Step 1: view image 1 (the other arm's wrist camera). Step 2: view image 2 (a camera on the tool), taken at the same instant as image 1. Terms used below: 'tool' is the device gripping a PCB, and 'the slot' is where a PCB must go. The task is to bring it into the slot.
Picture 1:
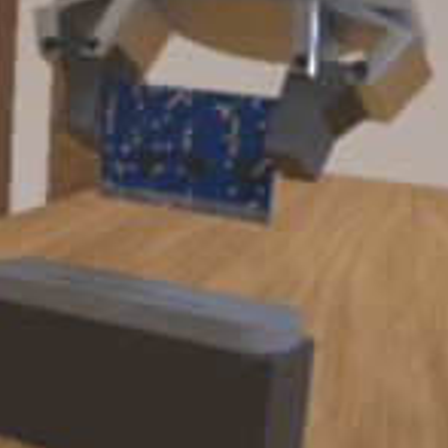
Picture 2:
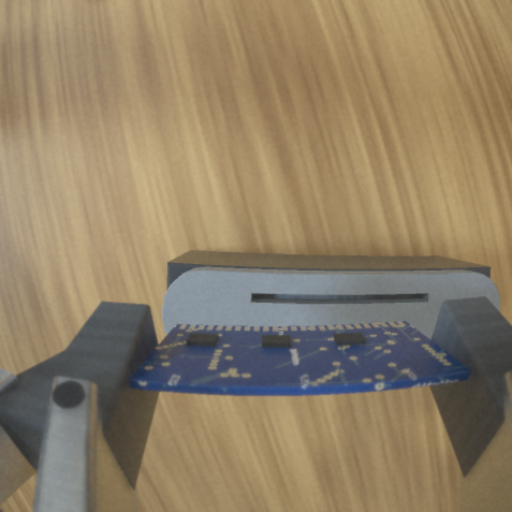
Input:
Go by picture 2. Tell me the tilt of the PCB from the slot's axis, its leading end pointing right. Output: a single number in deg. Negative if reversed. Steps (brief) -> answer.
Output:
Leading end at (292, 329)
30 mm back along its center line: (304, 383)
If it were straight, that would be at (310, 383)
The difference has a component of 5.7 px left
At about 6.67 px/mm, that's 5.7 / 6.67 = 0.9 mm
Its tail end leans asin(0.9 / 30) = 2° that way, so its leading end points right
Final answer: 2
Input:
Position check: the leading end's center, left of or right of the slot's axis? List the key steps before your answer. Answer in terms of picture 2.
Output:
Leading end at (292, 329), slot at (344, 299)
Gap along the axis ≈ 24.8 mm
Pushed straight in, it lands at (285, 304)
Its miss has a component of 59.9 px left
Scale that way ≈ 3.5 px/mm
Offset = 59.9 / 3.5 = 17.1 mm
Final answer: Left
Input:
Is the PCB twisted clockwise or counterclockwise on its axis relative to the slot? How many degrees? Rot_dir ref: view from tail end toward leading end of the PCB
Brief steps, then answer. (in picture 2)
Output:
Across its leading end, its midline runs from (179, 327) to (402, 324)
Matched to the slot, that would run from (179, 323) to (402, 328)
So it's rolled about 2° counterclockwise
Final answer: Counterclockwise, 2°
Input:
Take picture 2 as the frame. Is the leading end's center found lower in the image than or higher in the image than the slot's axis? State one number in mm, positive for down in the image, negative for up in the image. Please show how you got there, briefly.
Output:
Leading end at (292, 329), slot at (344, 299)
Gap along the axis ≈ 24.8 mm
Pushed straight in, it lands at (285, 304)
Its miss has a component of 3.3 px down in the image
Scale that way ≈ 3.42 px/mm
Offset = 3.3 / 3.42 = 1.0 mm
Final answer: 1.0
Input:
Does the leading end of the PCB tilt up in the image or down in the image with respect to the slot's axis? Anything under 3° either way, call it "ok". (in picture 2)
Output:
ok
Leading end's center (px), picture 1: (179, 209)
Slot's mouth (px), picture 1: (119, 289)
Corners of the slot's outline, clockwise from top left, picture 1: (44, 276), (49, 274), (203, 304), (198, 306)
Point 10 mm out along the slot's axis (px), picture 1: (121, 254)
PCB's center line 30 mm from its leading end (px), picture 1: (189, 98)
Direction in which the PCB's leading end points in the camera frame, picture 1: [-0.09, 0.93, 0.36]
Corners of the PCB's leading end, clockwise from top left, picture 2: (179, 323), (402, 320), (402, 327), (179, 330)
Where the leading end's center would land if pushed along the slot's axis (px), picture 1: (174, 298)
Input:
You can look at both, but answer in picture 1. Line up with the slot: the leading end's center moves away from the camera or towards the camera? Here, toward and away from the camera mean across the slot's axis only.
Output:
Away
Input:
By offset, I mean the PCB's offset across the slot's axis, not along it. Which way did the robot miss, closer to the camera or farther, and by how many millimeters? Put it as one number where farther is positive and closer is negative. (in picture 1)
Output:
-7.7 mm
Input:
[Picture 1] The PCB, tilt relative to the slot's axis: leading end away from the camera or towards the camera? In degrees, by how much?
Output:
Away, 1°
